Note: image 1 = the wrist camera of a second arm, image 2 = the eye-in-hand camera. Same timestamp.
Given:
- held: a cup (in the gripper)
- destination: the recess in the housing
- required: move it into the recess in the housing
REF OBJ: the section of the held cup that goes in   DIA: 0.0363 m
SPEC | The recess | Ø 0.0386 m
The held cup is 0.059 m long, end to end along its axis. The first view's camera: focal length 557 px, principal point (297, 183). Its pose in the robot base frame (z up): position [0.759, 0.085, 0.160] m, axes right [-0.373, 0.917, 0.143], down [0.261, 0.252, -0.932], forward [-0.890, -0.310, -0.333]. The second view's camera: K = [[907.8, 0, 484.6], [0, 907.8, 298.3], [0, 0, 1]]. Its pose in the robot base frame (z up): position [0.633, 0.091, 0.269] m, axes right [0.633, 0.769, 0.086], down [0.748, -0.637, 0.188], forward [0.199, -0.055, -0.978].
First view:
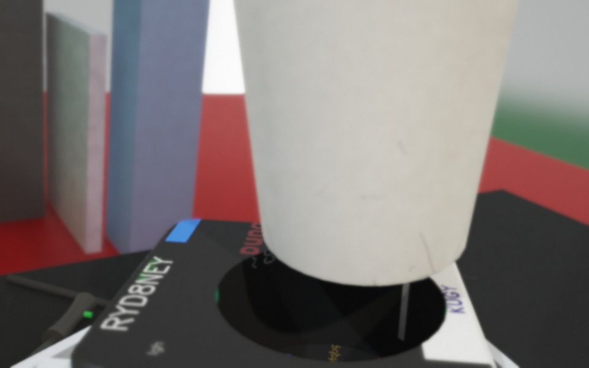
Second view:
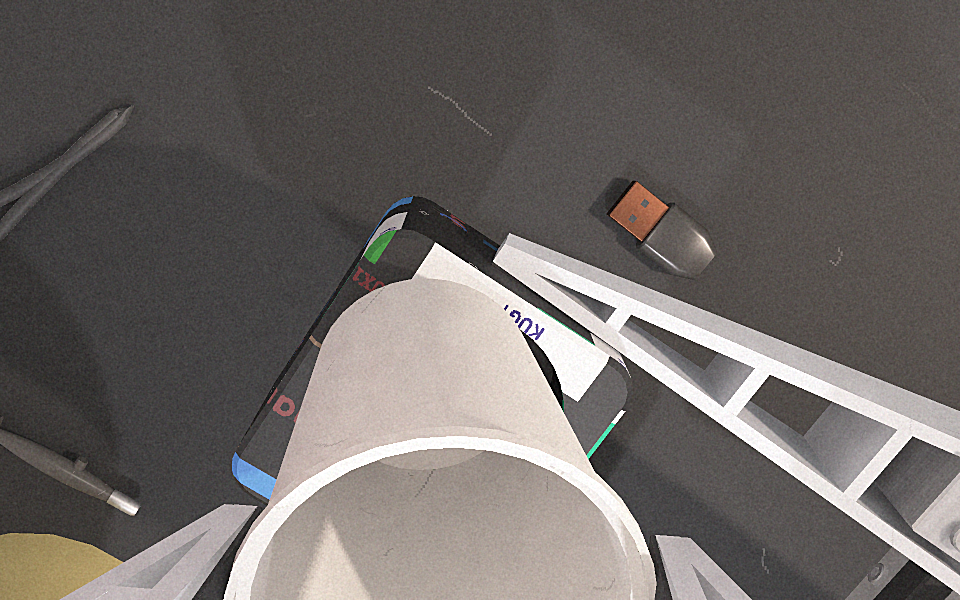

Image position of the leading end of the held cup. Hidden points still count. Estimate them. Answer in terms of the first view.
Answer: (362, 225)
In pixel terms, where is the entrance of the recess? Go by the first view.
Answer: (330, 291)
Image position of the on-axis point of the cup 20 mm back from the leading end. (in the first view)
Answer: (366, 120)
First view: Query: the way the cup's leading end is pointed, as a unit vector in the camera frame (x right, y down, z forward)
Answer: [0.02, 0.90, 0.43]
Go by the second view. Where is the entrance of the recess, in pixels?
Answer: (457, 412)
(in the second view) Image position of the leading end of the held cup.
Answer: (424, 379)
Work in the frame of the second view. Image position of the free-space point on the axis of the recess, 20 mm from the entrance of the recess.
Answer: (455, 462)
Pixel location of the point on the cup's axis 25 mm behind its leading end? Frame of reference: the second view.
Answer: (431, 457)
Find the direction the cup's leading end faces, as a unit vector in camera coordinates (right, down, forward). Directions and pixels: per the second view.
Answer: [-0.10, -0.37, 0.92]
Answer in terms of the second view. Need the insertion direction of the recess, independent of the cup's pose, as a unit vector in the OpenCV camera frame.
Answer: [-0.01, -0.28, 0.96]
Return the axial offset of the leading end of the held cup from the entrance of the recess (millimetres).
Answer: 8.3
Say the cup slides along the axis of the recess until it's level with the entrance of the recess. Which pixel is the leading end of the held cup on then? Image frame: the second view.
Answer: (427, 362)
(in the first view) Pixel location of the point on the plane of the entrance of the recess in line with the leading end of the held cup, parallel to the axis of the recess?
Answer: (359, 267)
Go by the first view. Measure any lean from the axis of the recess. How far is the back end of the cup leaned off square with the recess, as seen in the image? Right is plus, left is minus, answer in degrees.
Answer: -1.6°
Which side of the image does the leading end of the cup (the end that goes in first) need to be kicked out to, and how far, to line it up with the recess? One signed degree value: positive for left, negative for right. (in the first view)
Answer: 1.6°
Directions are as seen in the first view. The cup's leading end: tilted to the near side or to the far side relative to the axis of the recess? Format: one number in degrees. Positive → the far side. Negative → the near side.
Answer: 7.2
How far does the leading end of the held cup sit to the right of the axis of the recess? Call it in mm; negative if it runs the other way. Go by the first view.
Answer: 4.8
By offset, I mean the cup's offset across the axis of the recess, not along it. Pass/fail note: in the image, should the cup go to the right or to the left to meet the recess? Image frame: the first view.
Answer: To the left
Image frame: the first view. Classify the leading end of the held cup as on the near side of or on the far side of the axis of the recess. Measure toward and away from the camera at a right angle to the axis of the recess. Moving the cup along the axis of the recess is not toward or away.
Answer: Far side
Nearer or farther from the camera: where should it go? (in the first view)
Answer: nearer
